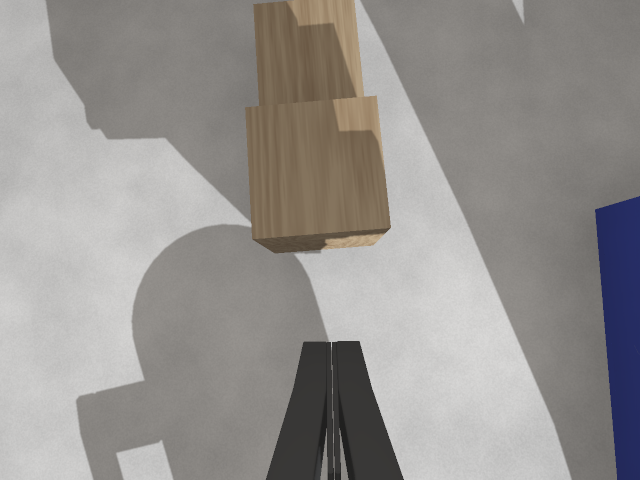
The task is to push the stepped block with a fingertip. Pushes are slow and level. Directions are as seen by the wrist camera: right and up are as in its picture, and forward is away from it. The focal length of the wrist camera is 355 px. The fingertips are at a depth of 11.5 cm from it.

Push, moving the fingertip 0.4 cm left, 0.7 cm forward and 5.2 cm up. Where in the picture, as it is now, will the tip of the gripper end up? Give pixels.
[318, 199]

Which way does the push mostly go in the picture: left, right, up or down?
up

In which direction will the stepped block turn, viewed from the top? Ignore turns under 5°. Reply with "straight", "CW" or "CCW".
straight

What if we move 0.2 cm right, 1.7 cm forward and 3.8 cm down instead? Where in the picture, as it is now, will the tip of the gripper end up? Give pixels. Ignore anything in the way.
[335, 445]

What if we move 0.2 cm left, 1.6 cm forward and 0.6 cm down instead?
[324, 358]
